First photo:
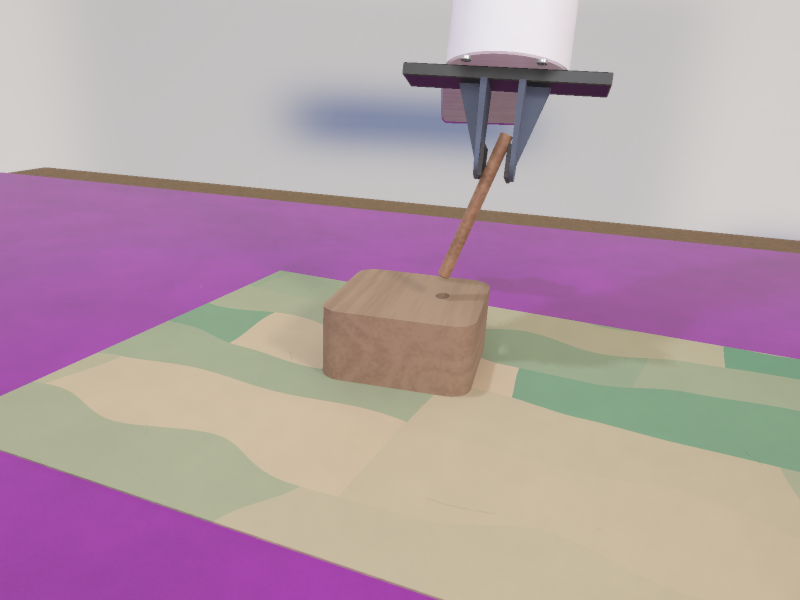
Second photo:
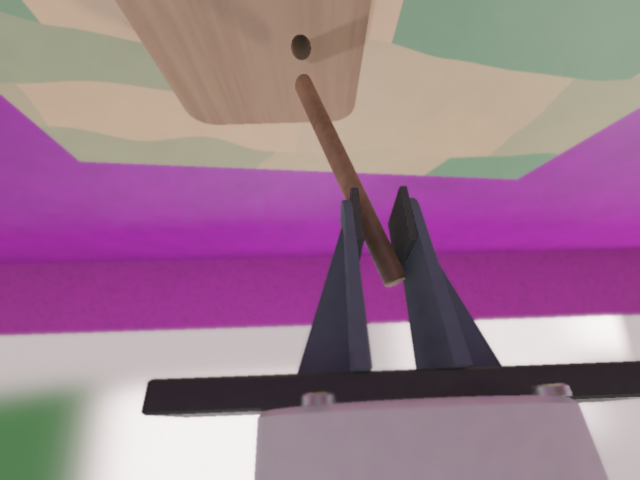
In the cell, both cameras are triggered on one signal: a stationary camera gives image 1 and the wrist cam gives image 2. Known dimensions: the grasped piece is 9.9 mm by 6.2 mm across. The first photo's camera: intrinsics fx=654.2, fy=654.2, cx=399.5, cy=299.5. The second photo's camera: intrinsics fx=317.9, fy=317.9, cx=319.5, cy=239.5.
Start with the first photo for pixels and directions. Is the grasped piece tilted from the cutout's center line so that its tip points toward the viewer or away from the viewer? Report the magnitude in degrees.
Toward, 3°
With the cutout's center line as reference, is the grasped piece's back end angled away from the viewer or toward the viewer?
Away
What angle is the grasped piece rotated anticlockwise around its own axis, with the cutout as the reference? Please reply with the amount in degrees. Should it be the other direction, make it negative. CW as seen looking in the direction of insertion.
5
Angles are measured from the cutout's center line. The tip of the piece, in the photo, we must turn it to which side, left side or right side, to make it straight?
right
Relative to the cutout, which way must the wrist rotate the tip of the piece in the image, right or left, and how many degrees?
Right, 20 degrees
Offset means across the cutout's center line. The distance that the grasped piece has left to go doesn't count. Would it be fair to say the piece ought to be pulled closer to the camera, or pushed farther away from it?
pushed
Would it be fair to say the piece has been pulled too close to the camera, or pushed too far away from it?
pulled
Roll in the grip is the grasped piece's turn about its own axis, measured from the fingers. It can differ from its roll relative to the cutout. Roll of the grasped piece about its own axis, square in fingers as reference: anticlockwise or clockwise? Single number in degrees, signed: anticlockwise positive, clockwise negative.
6
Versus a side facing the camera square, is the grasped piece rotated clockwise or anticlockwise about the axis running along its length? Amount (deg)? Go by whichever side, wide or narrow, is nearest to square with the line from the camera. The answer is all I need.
Anticlockwise, 1°
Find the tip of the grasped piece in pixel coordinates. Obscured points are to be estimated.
(443,275)
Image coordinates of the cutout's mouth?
(442,295)
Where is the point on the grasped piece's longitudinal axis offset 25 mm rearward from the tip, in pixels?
(463,230)
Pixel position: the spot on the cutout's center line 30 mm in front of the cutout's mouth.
(446,238)
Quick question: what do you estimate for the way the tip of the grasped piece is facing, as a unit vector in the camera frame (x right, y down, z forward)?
[-0.38, 0.88, 0.28]
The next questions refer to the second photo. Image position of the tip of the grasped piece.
(303,84)
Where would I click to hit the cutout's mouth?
(300,48)
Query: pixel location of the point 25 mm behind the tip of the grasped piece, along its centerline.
(329,140)
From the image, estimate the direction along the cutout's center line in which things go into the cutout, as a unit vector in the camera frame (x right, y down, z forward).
[-0.03, -0.97, 0.25]
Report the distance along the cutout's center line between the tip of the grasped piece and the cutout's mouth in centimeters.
1.18 cm
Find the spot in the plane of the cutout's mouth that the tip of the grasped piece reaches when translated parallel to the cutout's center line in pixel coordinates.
(302,56)
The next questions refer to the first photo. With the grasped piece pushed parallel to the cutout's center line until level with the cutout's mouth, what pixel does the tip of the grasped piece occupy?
(441,297)
